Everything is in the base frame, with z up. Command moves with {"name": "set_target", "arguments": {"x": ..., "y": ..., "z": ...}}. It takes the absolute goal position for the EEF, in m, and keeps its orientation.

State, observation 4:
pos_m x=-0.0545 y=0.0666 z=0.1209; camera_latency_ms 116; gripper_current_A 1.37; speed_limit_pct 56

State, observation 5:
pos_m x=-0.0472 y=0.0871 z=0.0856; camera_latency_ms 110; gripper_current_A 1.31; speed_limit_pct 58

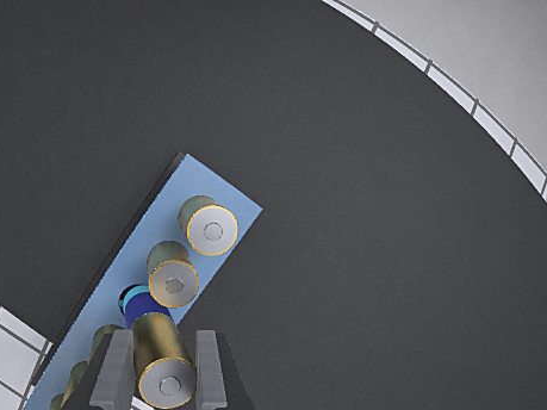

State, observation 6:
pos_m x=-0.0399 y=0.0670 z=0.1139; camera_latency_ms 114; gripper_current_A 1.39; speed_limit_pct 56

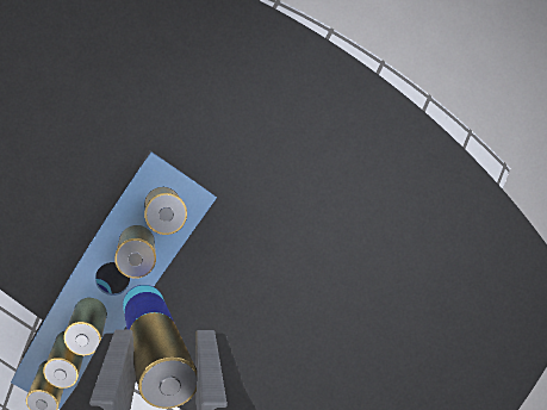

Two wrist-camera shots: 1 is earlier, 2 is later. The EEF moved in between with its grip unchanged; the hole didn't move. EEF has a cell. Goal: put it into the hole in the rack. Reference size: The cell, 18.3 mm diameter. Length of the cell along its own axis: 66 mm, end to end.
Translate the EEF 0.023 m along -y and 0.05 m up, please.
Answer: {"name": "set_target", "arguments": {"x": -0.0399, "y": 0.0440, "z": 0.1639}}
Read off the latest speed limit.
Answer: 56%
